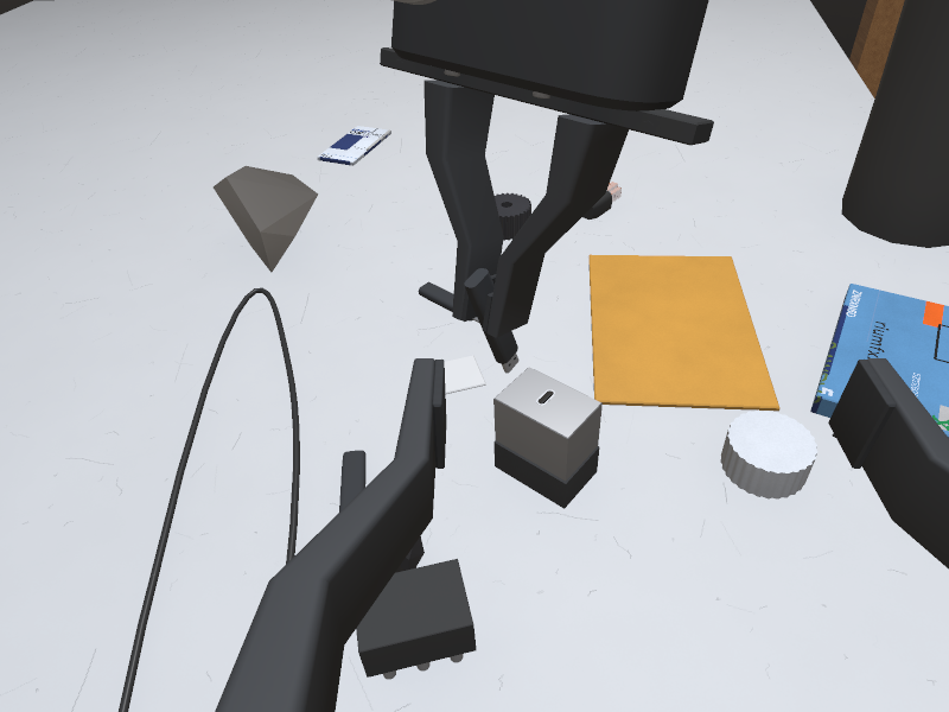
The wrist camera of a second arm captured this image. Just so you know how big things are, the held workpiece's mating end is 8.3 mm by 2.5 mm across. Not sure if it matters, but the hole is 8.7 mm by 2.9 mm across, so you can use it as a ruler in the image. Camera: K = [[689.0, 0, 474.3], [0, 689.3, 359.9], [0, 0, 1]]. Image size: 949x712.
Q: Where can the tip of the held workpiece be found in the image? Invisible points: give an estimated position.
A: (512, 366)
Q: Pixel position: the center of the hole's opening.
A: (545, 397)
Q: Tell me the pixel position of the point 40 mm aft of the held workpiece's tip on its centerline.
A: (482, 293)
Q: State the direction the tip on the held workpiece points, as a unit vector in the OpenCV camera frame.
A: [0.30, 0.66, 0.69]
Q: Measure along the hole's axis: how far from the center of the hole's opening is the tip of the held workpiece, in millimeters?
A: 12 mm
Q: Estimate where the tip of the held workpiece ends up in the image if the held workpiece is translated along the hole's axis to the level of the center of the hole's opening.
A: (512, 387)
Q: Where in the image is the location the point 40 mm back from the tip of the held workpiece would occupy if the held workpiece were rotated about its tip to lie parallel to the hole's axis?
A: (510, 284)
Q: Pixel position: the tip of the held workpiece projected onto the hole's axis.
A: (546, 376)
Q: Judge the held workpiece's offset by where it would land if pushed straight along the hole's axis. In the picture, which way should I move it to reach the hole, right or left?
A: right
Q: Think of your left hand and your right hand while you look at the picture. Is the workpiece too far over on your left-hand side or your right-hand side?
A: It's too far over on the left-hand side.
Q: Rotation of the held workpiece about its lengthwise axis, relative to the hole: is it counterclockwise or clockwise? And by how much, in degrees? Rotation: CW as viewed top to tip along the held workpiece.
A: 0 degrees
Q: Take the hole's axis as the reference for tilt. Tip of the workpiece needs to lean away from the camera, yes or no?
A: No
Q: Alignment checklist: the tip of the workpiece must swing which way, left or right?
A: left
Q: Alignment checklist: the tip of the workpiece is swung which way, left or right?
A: right
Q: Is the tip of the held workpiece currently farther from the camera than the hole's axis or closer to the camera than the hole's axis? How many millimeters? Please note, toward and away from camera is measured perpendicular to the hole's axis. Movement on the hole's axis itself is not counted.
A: farther, 6 mm
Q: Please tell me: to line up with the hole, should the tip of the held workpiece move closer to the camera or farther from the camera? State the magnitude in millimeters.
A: closer, 6 mm
